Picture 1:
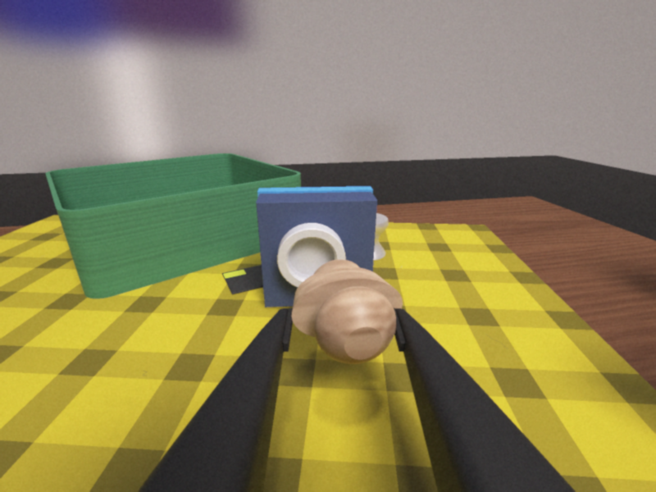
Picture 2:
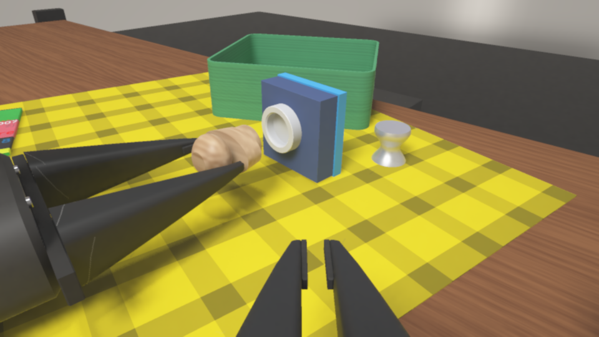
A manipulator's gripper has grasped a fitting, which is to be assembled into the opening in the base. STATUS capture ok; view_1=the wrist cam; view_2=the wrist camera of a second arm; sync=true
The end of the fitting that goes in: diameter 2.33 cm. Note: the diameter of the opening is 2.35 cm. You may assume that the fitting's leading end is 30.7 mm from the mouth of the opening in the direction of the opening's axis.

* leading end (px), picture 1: [337, 284]
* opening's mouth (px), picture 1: [311, 260]
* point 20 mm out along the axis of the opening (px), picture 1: [313, 280]
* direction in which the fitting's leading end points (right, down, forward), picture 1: [-0.19, -0.37, 0.91]
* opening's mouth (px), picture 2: [276, 130]
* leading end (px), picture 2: [249, 142]
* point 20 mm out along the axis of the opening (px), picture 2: [253, 138]
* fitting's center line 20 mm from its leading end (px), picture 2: [224, 152]
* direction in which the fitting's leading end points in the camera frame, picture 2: [0.64, -0.34, 0.69]
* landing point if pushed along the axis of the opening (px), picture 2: [285, 129]
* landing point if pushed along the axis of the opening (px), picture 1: [330, 252]
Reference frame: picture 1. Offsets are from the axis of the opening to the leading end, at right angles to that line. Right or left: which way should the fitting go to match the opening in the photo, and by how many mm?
Left, 10 mm
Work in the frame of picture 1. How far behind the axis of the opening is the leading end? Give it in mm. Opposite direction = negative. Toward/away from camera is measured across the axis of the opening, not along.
-3
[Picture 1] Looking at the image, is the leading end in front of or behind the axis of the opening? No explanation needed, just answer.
in front
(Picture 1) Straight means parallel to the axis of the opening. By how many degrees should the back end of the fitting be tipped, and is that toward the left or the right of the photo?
7°, toward the left.
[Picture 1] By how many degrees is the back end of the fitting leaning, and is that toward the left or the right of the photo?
7°, toward the right.
